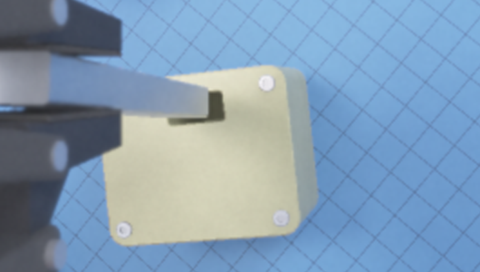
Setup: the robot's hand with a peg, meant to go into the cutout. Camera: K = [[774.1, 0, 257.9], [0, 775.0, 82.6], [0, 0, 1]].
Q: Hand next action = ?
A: Tilt the peg's rear end 4 deg down in the image, pivoting on its tip. Roll it 6 deg counterclockwise, as seen from its rear end. Shift the peg 2.4 mm down in the image and 1.8 mm away from the camera. Then push it straight in.
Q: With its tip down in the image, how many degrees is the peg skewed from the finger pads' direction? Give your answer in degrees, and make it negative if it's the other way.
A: 4
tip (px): (177,102)
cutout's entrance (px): (194,108)
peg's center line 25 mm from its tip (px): (145,97)
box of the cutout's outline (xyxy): [165, 90, 224, 126]
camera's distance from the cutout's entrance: 24.0 cm
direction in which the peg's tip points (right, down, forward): [0.22, 0.07, 0.97]
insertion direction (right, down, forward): [0.20, 0.00, 0.98]
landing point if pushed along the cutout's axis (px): (199,100)
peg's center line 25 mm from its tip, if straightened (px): (147,104)
